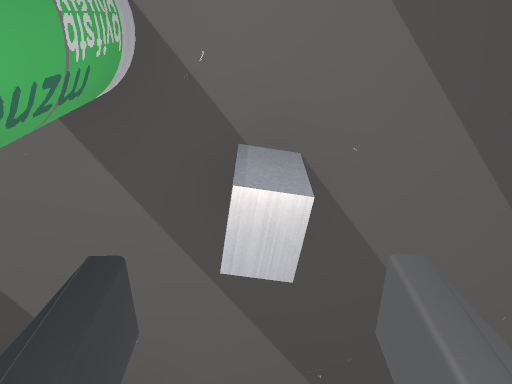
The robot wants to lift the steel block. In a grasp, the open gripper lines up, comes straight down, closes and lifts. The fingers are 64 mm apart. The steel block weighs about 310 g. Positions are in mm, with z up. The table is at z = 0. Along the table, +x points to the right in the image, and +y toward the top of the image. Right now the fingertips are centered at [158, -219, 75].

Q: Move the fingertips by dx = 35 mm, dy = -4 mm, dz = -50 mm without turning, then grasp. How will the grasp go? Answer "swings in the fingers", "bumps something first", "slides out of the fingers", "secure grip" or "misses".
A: bumps something first

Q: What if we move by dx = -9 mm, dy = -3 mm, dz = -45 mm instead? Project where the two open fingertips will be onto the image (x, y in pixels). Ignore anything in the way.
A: [147, 222] and [319, 221]

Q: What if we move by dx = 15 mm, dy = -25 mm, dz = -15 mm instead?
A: [205, 325] and [403, 324]

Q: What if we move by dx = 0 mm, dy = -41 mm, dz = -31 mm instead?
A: [173, 325] and [340, 324]

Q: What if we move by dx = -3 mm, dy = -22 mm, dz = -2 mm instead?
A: [135, 353] and [357, 352]
